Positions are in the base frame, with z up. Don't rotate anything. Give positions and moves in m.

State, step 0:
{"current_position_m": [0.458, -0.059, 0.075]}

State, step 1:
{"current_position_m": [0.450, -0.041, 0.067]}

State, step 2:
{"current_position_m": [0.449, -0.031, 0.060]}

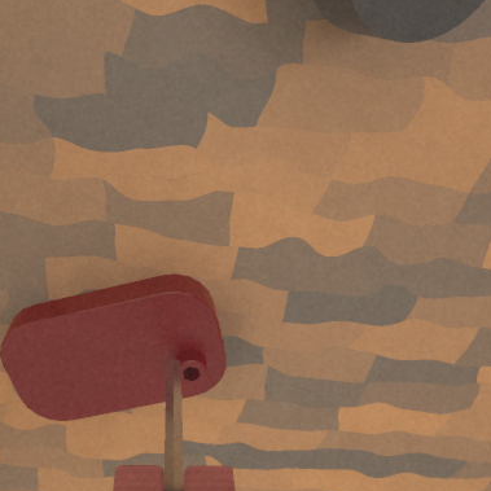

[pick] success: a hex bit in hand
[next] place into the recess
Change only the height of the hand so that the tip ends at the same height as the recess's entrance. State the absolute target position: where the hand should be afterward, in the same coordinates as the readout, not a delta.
[0.449, -0.031, 0.060]

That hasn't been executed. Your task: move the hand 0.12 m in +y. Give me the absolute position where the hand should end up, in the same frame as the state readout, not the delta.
[0.449, 0.089, 0.060]
